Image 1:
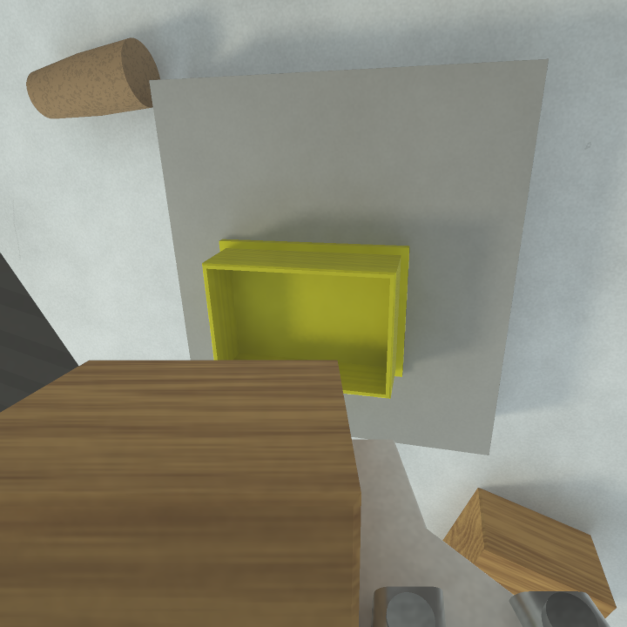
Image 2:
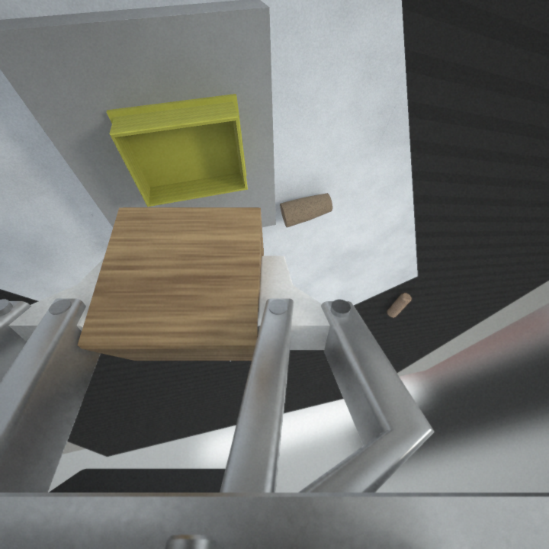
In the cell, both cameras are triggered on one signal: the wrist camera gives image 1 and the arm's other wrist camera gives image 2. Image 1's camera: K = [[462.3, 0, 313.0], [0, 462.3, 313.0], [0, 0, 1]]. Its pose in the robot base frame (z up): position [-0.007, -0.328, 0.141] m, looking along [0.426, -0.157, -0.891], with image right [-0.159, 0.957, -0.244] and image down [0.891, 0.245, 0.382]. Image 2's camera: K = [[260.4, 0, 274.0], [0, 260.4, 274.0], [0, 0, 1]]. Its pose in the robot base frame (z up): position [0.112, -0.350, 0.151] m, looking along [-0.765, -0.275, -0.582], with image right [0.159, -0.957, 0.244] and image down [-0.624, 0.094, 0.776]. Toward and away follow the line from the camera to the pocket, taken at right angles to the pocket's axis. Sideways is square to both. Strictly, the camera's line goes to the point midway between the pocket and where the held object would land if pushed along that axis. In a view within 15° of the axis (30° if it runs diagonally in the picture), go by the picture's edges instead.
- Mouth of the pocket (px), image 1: (296, 332)
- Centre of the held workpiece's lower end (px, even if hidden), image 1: (217, 433)
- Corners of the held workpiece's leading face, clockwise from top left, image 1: (95, 363), (332, 363), (331, 499), (107, 499)
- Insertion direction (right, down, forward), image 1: [0.24, -0.38, 0.89]
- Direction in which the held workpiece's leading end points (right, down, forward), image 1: [0.00, -0.18, 0.98]
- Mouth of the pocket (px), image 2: (188, 166)
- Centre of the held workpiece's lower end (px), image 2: (201, 231)
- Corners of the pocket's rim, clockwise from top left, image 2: (114, 137), (235, 120), (245, 188), (149, 204)
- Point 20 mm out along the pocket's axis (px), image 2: (191, 193)
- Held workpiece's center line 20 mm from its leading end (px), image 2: (194, 285)
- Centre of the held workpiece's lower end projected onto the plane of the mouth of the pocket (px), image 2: (193, 165)
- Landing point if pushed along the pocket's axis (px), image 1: (288, 331)
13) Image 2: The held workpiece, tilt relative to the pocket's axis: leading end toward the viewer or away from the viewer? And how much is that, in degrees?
15 degrees toward
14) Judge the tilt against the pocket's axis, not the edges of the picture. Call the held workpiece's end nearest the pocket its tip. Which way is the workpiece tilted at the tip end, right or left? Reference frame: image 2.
Right
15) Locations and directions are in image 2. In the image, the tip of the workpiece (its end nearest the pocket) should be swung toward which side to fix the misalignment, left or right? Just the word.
left
